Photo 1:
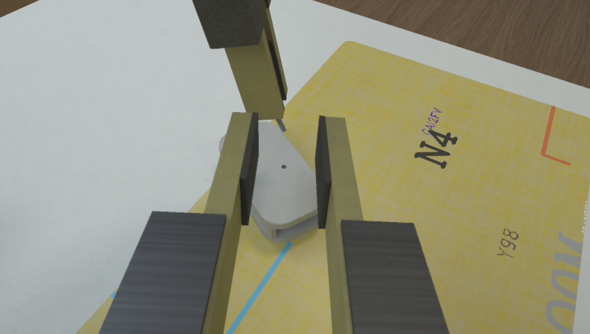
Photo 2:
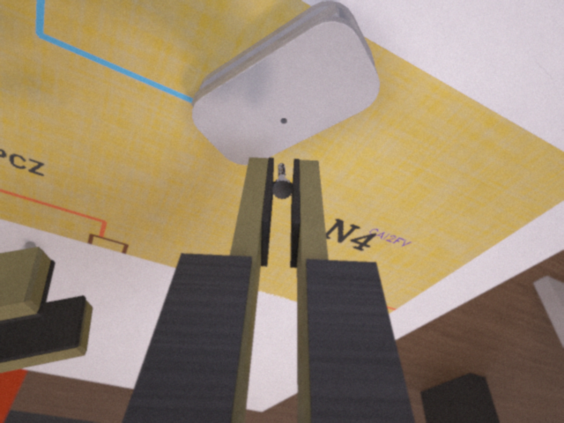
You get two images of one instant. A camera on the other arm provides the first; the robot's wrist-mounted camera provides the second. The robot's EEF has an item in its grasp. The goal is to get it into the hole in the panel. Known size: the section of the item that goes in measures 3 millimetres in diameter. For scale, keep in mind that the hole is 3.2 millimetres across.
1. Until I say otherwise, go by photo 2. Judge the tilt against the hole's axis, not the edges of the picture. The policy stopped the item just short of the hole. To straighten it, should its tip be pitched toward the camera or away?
Its tip should be pitched toward the camera.
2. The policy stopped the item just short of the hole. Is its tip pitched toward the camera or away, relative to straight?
Its tip is pitched away from the camera.
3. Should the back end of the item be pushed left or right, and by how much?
Left, 2°
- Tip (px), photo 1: (284, 130)
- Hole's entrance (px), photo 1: (284, 166)
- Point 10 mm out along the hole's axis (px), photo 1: (284, 155)
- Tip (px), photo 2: (281, 166)
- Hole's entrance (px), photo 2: (283, 120)
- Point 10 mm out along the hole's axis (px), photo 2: (283, 134)
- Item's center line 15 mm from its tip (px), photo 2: (282, 179)
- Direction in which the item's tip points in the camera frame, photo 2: [-0.03, -0.42, 0.90]
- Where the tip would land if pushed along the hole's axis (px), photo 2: (283, 120)
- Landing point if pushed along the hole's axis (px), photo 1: (284, 166)
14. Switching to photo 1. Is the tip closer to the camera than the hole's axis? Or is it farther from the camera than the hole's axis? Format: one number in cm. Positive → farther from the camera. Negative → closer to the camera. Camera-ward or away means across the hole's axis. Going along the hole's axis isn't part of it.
0.00
